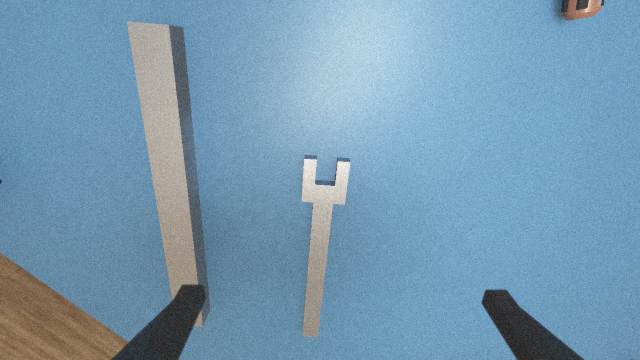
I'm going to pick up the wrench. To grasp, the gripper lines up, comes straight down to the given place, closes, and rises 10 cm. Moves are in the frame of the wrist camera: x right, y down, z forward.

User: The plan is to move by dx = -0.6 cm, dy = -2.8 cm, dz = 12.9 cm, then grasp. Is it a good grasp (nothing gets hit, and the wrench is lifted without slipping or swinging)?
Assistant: Yes
